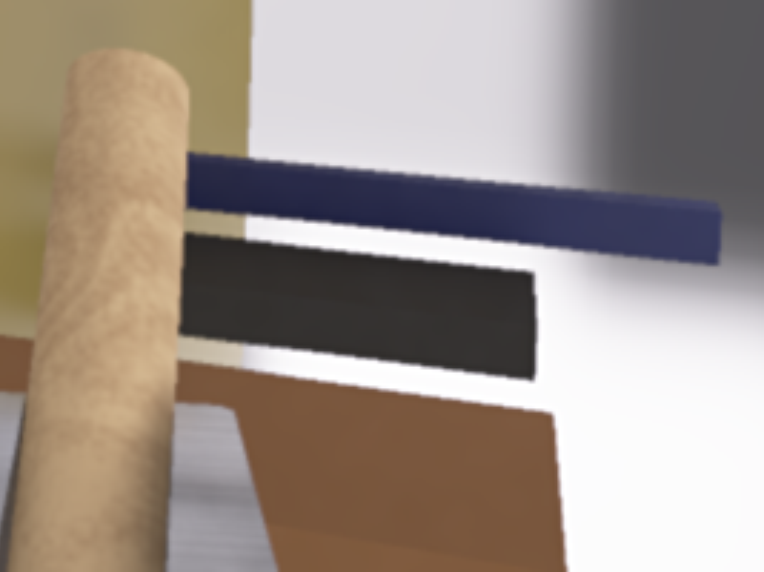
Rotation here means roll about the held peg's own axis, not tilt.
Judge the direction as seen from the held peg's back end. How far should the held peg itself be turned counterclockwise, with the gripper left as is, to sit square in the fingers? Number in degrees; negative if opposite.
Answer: -12
